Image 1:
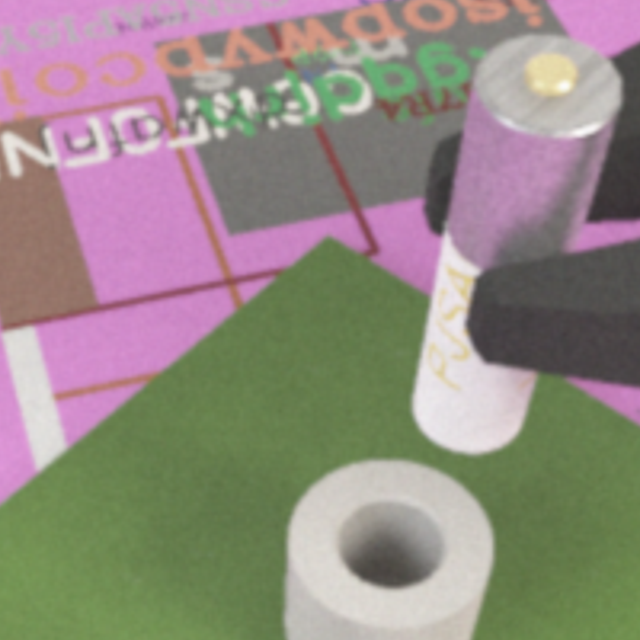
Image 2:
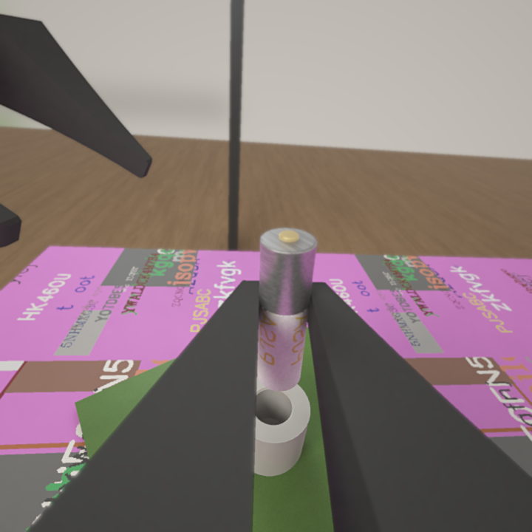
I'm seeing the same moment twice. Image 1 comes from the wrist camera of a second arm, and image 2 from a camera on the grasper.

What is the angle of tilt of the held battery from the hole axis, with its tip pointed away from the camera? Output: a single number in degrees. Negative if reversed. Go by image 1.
2

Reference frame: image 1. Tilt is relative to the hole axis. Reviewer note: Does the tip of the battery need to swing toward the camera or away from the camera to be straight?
The tip needs to swing 2° toward the camera.

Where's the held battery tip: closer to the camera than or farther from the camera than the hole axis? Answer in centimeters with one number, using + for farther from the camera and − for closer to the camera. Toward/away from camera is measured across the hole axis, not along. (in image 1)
0.28

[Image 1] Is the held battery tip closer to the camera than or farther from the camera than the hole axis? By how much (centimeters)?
0.28 cm farther

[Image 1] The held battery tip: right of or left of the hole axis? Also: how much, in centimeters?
0.71 cm right

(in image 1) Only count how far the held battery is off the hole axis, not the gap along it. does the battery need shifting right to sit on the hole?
no
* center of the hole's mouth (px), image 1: (391, 540)
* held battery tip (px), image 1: (468, 409)
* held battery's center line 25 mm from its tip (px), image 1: (502, 270)
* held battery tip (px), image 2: (278, 373)
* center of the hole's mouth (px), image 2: (272, 405)
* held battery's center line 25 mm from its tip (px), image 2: (283, 315)
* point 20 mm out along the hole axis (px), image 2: (277, 371)
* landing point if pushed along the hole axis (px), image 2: (271, 423)
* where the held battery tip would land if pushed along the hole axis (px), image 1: (440, 534)

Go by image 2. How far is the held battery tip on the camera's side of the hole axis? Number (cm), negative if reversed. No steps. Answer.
0.76

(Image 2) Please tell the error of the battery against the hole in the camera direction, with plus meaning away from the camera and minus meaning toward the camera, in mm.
-7.6 mm
